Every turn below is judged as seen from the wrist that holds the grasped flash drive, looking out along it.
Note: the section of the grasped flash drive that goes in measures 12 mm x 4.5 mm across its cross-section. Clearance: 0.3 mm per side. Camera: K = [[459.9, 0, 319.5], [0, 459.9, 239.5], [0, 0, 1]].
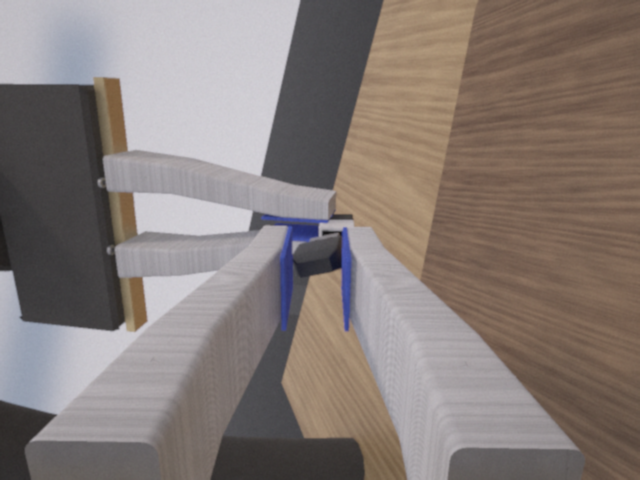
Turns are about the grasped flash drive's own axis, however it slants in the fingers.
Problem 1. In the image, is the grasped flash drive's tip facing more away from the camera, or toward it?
away
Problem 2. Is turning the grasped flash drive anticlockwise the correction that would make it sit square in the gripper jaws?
no
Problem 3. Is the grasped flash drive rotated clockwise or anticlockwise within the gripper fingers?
anticlockwise
